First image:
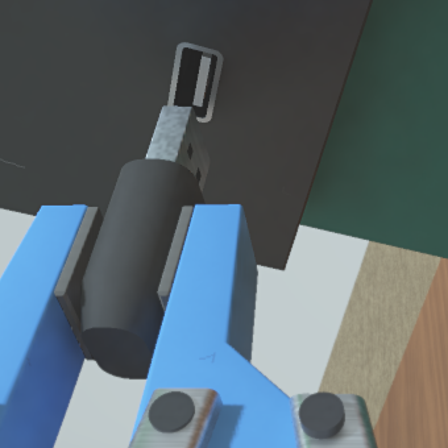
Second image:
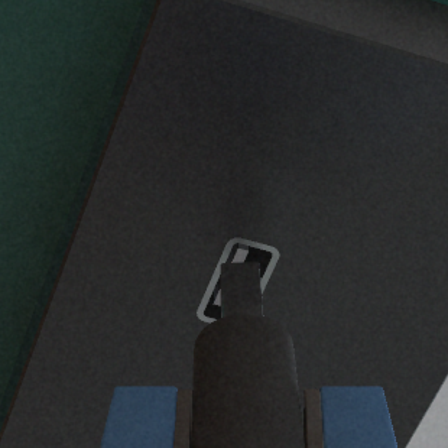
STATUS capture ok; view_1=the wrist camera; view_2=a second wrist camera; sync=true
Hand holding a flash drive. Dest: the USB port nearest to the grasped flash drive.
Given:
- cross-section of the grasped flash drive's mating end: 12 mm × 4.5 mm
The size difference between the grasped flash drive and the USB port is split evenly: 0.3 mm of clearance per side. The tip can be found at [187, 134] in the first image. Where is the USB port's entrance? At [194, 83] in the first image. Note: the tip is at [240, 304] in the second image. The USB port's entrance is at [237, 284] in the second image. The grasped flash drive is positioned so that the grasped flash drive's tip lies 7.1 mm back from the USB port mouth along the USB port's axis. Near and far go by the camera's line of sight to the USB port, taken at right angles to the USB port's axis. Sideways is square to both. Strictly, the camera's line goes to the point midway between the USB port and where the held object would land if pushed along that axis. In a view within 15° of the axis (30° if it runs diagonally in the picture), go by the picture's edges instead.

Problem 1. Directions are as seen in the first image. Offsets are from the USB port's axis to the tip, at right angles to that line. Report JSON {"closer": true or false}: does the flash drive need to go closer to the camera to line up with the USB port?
{"closer": true}
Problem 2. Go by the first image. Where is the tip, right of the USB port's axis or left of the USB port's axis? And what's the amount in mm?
1.2 mm right
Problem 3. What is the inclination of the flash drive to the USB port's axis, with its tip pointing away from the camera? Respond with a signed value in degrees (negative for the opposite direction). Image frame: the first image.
-7
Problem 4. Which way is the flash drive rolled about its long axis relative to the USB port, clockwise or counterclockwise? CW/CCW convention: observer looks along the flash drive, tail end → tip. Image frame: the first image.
Counterclockwise
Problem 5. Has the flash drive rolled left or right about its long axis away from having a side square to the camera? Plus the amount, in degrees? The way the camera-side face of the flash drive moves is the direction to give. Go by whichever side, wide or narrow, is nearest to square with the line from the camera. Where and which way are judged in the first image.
24 deg left
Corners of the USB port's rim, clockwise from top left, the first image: [182, 46], [218, 55], [205, 119], [172, 110]
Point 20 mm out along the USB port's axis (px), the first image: [164, 175]
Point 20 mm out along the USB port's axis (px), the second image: [235, 422]
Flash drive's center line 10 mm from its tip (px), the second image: [243, 366]
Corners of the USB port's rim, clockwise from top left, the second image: [234, 241], [274, 252], [240, 325], [202, 315]
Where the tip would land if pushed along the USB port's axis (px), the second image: [240, 260]
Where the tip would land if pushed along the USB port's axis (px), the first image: [197, 103]
